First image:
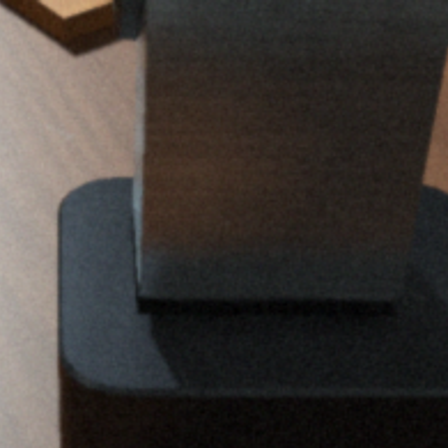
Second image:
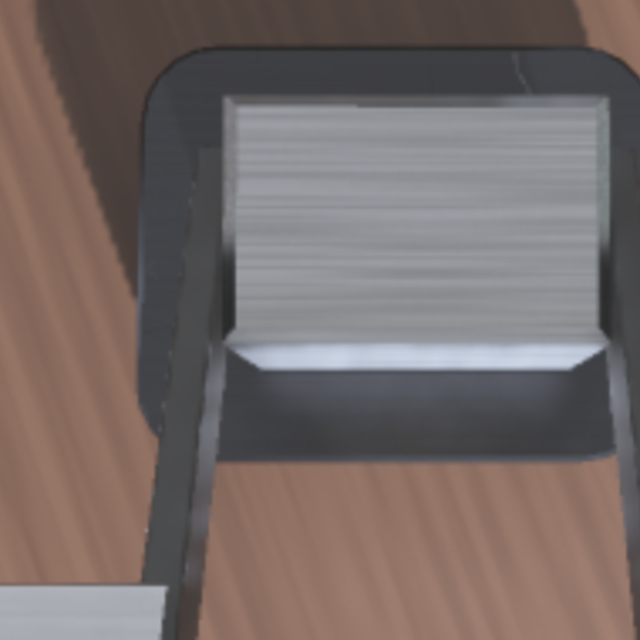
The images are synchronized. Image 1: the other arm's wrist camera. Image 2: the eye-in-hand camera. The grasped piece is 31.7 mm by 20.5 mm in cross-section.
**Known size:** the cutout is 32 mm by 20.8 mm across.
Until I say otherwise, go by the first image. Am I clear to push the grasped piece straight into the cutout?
Yes. It's lined up and straight, so push it straight in.
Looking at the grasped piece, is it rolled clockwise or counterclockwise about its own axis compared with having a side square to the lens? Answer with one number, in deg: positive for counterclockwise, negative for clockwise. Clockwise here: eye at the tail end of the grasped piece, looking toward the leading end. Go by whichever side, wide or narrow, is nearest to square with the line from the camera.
8.6
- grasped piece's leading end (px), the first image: (262, 255)
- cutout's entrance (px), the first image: (260, 264)
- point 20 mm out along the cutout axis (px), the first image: (276, 118)
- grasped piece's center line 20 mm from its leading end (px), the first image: (277, 107)
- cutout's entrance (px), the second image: (416, 272)
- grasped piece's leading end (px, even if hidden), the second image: (415, 271)
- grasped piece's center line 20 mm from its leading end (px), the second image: (416, 249)
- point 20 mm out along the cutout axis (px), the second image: (416, 251)
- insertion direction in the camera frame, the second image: [0.00, 0.12, 0.99]
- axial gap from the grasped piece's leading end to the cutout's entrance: 1 mm
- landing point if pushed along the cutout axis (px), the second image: (415, 272)
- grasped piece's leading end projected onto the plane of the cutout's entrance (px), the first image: (261, 264)
